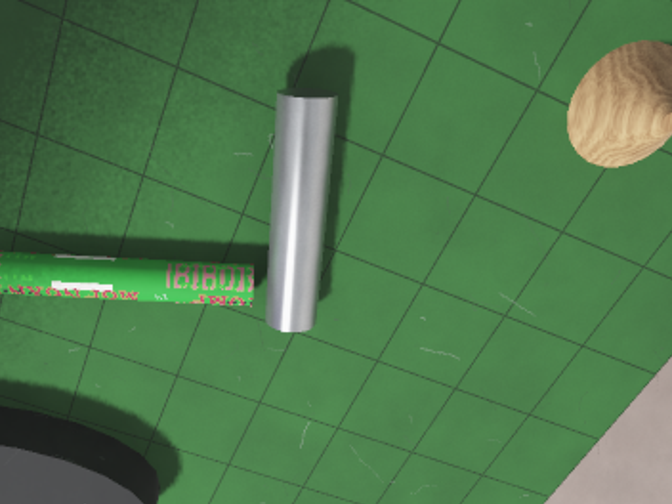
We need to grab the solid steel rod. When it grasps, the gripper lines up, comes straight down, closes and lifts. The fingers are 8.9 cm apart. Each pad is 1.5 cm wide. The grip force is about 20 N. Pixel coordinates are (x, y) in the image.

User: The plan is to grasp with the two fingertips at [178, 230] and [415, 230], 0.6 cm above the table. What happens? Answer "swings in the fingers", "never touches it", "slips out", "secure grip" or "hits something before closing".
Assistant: secure grip
